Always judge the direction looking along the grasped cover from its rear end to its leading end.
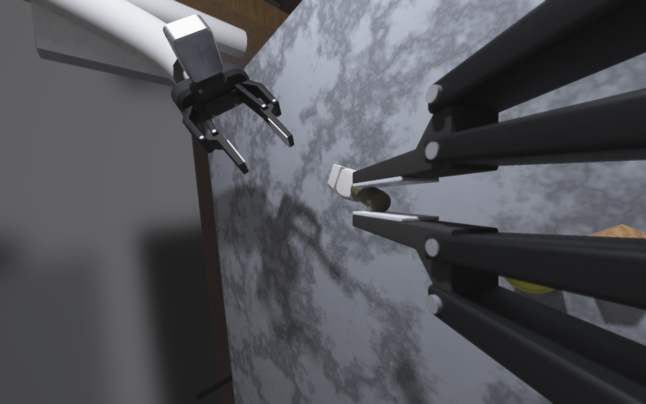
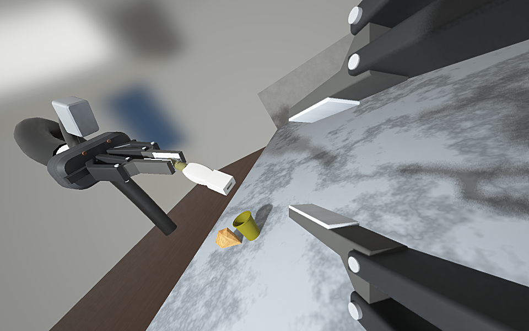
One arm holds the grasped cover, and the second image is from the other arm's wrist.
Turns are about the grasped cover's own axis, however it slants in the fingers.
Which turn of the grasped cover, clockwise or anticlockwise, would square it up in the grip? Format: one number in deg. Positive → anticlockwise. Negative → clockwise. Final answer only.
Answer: +16
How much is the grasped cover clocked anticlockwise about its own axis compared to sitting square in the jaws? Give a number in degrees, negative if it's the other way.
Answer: -16
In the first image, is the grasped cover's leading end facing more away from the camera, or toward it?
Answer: away
